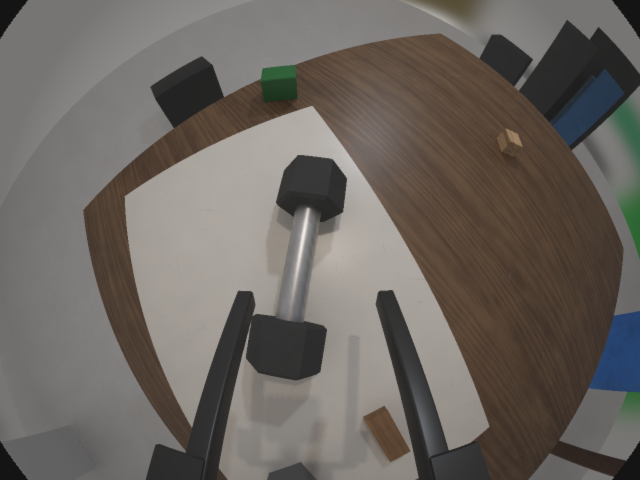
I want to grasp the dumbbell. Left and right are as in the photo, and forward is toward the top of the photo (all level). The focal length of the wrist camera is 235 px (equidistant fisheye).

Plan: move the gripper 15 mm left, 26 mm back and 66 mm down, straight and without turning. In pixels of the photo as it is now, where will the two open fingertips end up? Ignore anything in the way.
[256, 331] and [339, 332]

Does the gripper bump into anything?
Yes.
